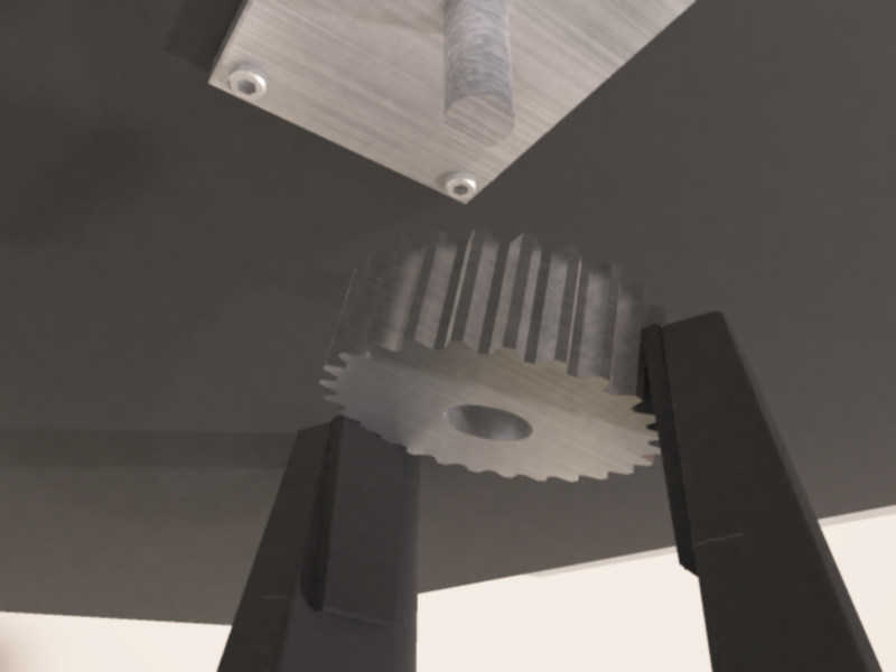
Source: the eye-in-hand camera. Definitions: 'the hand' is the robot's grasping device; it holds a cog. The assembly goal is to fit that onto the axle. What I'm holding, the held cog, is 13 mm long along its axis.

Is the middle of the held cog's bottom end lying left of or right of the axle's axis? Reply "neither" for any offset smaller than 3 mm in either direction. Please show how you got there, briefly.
Leading end at [505, 328], axle at [479, 122]
Gap along the axis ≈ 32.0 mm
Pushed straight on, it lands at [496, 140]
Its miss has a component of 16.4 px right
Scale that way ≈ 6.85 px/mm
Offset = 16.4 / 6.85 = 2.4 mm
Answer: neither

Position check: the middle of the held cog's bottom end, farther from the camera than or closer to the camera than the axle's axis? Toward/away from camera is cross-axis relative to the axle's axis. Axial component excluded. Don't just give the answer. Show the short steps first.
Leading end at [505, 328], axle at [479, 122]
Gap along the axis ≈ 32.0 mm
Pushed straight on, it lands at [496, 140]
Its miss has a component of 18.7 px farther from the camera
Scale that way ≈ 5.06 px/mm
Offset = 18.7 / 5.06 = 3.7 mm
Answer: Farther

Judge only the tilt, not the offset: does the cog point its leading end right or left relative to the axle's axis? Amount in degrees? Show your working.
Leading end at [505, 328]
10 mm back along its center line: [491, 401]
If it were straight, that would be at [508, 402]
The difference has a component of 16.6 px left
At about 8.42 px/mm, that's 16.6 / 8.42 = 2.0 mm
Its back end leans asin(2.0 / 10) = 12° that way, so its leading end points right
Answer: 12° right
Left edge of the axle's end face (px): [443, 125]
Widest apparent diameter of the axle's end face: 71 px
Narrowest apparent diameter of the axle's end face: 53 px
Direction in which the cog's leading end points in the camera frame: [0.20, -0.87, 0.46]
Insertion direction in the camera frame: [0.00, -0.88, 0.48]
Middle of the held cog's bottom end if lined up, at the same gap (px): [485, 315]
